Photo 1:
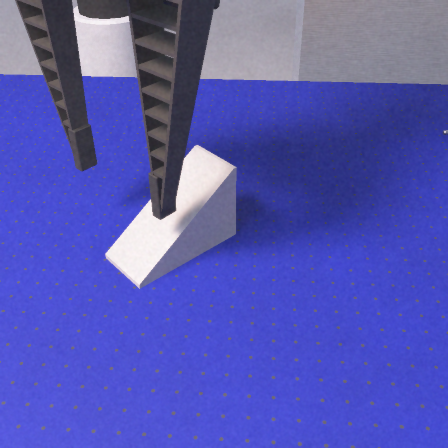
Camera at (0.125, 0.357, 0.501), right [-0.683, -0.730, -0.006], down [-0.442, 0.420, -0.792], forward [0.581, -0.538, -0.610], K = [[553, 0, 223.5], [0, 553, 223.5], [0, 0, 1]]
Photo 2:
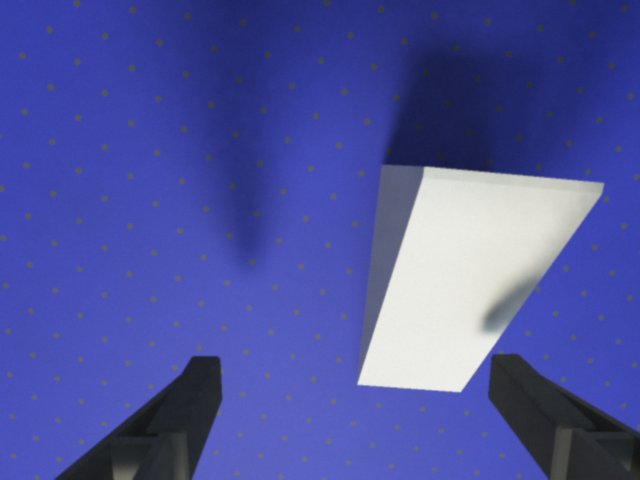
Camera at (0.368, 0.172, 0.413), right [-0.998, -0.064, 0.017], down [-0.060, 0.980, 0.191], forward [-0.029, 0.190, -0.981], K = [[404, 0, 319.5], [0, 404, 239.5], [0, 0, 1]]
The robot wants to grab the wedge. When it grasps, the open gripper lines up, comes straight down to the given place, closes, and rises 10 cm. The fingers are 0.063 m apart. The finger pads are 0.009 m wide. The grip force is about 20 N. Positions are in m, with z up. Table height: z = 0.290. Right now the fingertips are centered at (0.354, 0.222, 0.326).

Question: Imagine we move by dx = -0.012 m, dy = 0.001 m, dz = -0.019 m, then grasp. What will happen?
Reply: It slips out of the fingers as they lift.

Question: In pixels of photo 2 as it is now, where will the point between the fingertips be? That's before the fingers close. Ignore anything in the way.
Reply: (390, 347)
